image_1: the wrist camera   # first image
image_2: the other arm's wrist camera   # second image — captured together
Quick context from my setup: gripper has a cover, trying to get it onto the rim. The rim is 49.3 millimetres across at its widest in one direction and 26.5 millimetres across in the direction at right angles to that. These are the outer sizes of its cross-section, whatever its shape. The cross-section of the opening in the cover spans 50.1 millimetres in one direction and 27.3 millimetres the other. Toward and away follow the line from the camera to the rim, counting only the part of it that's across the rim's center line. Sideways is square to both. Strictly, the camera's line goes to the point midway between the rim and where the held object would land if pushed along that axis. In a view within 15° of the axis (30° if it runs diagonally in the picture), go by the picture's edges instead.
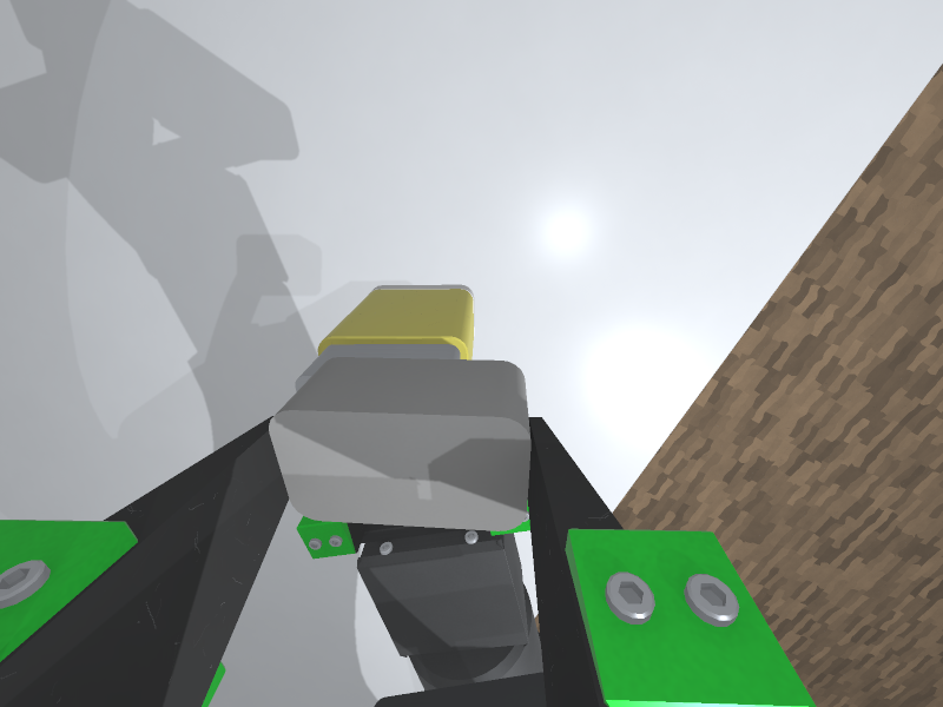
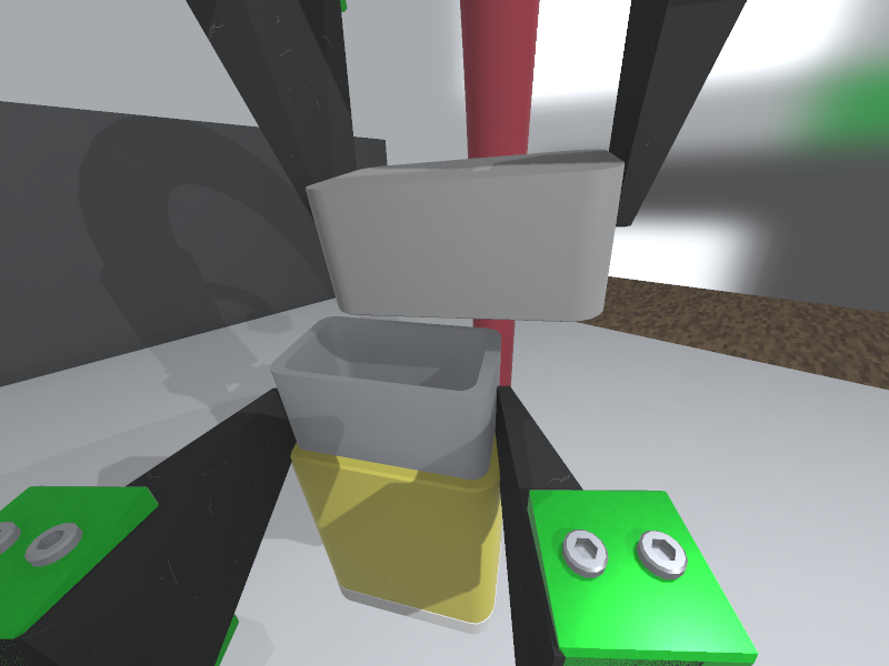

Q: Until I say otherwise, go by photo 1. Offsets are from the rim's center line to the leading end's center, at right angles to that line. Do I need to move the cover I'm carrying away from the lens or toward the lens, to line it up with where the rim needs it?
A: I need to move it away from the lens.

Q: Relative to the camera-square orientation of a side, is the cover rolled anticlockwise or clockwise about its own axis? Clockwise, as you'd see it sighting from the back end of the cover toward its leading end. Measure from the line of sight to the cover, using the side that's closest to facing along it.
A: Anticlockwise

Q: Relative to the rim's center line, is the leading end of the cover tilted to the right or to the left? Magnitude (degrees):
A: 2° right

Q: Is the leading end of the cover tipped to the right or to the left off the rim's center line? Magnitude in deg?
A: 2° right

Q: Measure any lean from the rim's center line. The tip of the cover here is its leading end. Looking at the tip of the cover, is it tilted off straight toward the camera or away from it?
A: Toward

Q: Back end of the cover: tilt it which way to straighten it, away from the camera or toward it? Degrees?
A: Toward the camera, 2°

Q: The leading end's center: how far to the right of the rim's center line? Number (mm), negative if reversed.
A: 11.9

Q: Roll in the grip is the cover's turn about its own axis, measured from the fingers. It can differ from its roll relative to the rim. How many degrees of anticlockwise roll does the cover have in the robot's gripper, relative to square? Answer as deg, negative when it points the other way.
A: 0
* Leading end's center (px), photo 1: (423, 409)
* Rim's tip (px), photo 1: (378, 412)
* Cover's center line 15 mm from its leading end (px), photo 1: (411, 445)
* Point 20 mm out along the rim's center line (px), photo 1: (359, 455)
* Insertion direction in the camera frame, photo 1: [0.03, -0.42, 0.91]
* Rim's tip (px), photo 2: (390, 349)
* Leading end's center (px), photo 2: (468, 285)
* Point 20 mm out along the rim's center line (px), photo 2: (378, 267)
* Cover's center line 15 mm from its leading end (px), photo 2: (464, 217)
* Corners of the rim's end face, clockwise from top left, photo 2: (261, 371), (325, 315), (503, 329), (488, 400)
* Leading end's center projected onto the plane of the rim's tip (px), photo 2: (469, 334)
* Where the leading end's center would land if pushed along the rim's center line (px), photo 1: (429, 386)
